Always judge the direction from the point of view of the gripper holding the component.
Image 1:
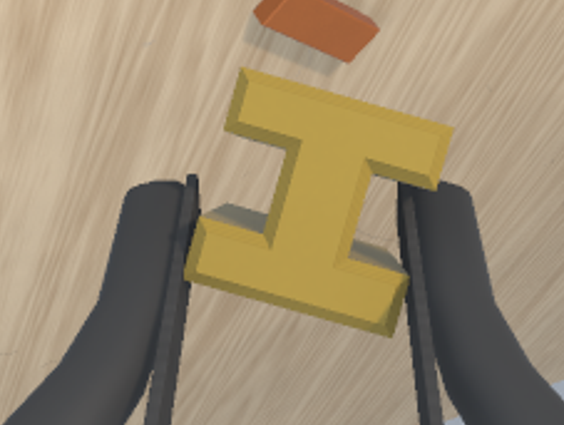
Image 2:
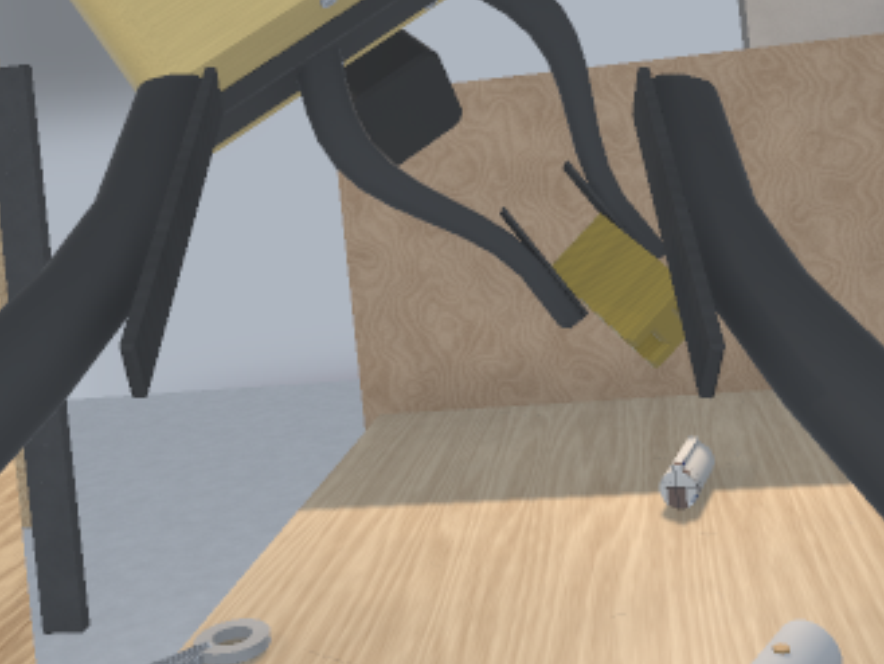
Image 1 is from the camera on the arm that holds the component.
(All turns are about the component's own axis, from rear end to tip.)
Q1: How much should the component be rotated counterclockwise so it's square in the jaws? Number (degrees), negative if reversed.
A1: 15.9
